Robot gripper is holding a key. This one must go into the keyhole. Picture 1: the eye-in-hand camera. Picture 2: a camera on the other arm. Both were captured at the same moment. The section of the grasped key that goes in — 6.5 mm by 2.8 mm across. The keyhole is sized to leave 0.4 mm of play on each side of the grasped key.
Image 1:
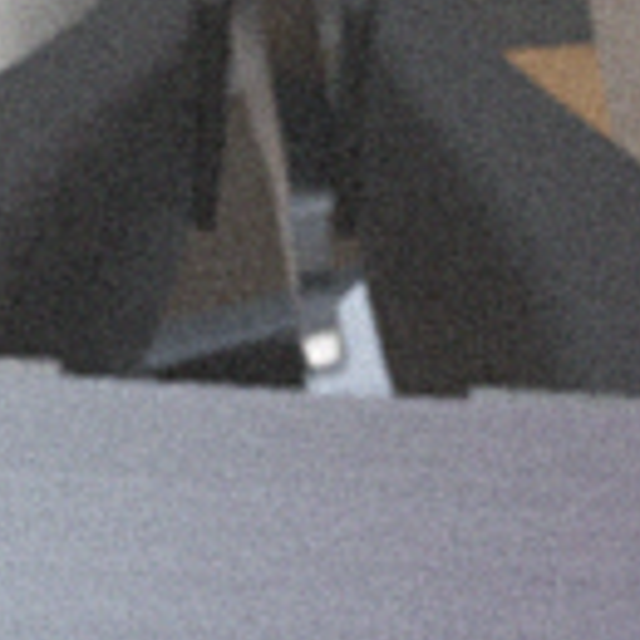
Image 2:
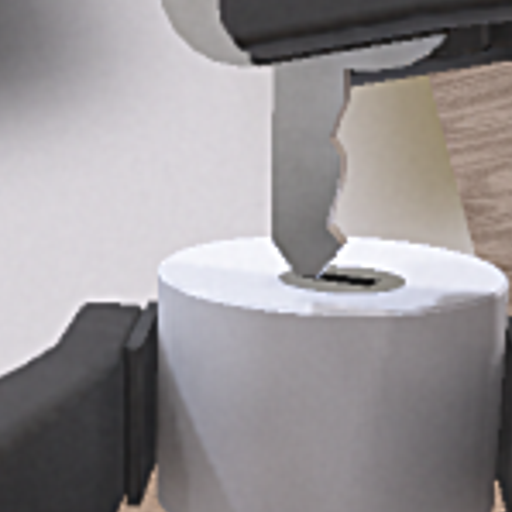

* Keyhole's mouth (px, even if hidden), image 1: (483, 369)
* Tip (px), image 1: (327, 370)
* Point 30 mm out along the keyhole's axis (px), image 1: (429, 27)
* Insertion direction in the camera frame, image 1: [0.17, 0.87, 0.45]
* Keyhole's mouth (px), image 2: (342, 279)
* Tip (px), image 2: (310, 274)
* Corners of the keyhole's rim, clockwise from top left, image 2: (301, 278), (316, 271), (383, 280), (368, 287)
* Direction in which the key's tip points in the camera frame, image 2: [-0.01, 0.97, 0.24]
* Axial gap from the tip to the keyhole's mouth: 2.9 mm
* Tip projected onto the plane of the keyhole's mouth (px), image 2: (309, 305)
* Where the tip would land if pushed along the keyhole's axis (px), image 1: (333, 401)
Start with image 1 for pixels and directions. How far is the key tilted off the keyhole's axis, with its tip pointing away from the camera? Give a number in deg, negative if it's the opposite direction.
-2
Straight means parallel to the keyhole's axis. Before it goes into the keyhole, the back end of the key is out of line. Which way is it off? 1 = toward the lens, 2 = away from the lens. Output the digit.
2
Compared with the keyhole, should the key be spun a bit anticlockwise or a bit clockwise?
clockwise
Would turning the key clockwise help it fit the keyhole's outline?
Yes.
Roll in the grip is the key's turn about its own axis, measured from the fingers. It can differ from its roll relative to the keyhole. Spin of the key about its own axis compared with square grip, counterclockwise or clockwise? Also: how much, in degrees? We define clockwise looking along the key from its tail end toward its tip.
Counterclockwise, 11°
